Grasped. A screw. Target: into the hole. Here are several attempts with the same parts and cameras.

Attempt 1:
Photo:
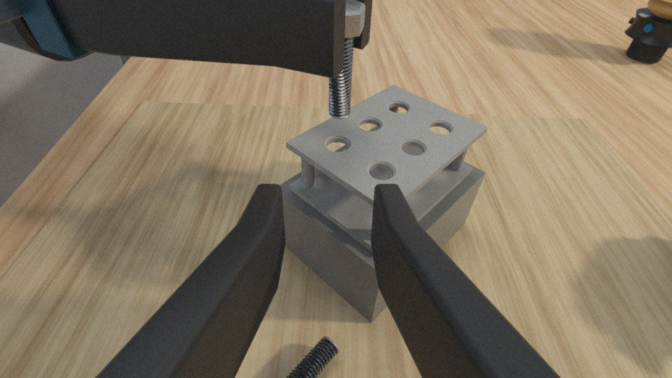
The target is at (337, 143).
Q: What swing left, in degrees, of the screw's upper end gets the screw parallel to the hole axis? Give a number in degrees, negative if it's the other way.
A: -1

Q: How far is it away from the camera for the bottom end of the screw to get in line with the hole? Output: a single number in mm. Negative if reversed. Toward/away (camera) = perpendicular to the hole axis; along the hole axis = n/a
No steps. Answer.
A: -5.8

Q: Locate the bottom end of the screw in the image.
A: (339, 113)

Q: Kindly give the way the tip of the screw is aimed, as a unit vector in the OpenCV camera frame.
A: [-0.01, 0.70, 0.71]

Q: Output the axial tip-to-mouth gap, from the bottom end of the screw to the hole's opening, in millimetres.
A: 9.3 mm

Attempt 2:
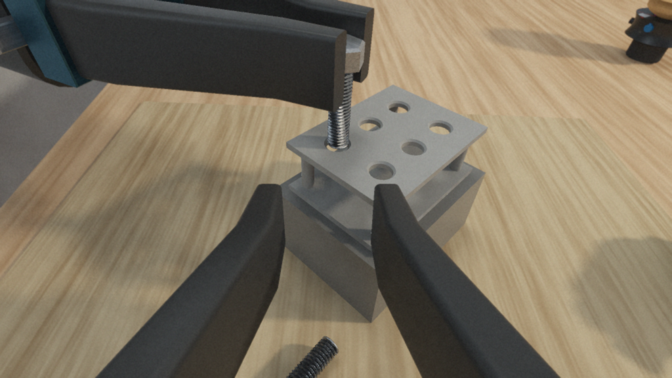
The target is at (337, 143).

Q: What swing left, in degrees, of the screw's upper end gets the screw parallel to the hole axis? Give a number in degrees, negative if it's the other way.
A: 0

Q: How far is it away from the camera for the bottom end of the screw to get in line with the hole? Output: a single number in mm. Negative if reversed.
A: 0.0

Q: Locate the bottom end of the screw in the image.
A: (337, 143)

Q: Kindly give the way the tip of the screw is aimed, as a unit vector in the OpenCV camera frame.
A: [-0.03, 0.74, 0.68]

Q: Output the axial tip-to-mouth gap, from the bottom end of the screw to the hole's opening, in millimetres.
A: 0.2 mm

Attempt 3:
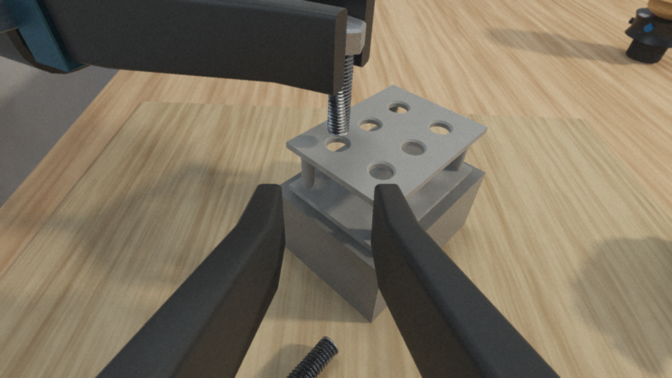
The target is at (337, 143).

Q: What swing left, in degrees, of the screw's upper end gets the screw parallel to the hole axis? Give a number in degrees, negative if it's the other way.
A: 0

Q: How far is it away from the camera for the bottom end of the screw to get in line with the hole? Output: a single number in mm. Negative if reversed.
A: 0.0

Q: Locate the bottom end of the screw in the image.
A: (338, 130)

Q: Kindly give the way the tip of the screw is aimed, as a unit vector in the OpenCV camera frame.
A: [-0.03, 0.74, 0.68]

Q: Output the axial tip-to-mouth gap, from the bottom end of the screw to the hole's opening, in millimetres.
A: 5.7 mm

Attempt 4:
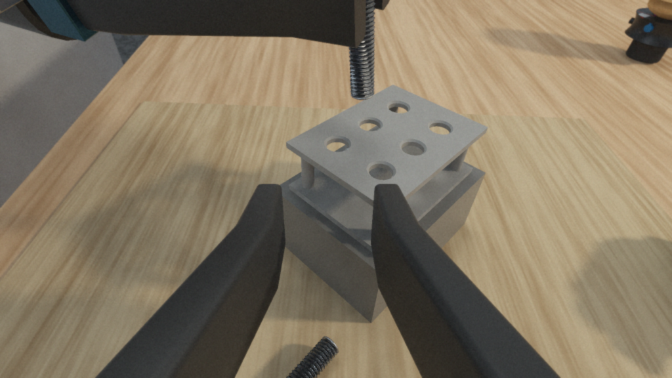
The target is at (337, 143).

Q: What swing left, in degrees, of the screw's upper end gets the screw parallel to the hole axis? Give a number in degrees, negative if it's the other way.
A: -6

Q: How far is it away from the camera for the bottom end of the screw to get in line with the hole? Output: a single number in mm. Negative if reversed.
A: 0.4

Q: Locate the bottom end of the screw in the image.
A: (362, 94)

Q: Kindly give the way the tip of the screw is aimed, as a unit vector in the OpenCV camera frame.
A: [0.06, 0.76, 0.64]

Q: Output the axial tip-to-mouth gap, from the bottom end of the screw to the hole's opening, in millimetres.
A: 20.8 mm

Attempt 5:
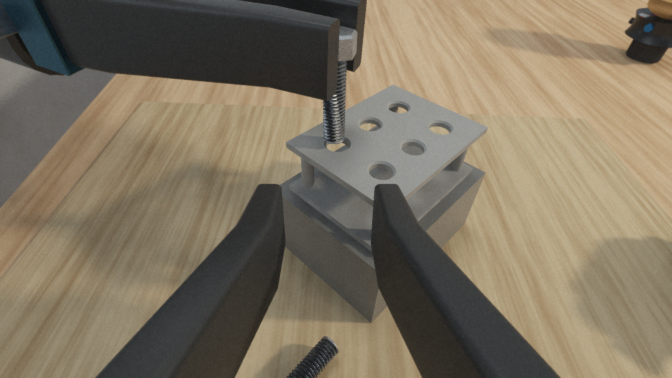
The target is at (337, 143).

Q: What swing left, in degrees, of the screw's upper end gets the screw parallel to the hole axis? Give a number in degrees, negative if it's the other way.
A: -1

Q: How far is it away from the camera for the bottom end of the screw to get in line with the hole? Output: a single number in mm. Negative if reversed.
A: 0.3

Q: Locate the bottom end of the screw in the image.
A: (333, 138)

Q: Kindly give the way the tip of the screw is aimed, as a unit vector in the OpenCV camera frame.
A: [-0.01, 0.79, 0.61]

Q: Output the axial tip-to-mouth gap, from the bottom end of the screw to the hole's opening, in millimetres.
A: 2.3 mm

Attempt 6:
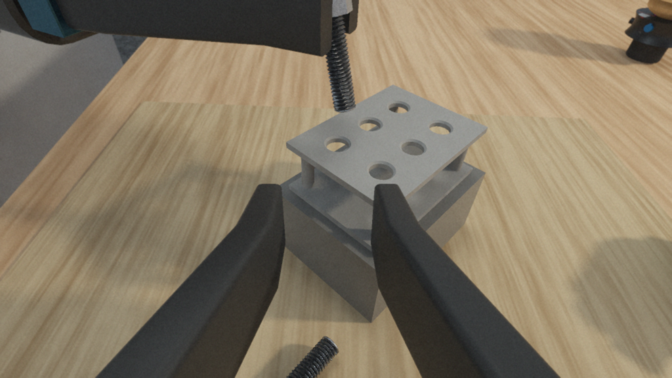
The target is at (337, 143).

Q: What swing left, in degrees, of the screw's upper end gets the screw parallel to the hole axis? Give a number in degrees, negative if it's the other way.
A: -11

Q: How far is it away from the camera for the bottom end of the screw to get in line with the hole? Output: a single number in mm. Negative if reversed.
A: -3.3

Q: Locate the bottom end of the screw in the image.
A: (345, 108)

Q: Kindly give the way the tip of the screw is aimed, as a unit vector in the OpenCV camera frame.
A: [0.16, 0.85, 0.50]

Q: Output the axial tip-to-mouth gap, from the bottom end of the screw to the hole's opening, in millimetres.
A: 12.9 mm
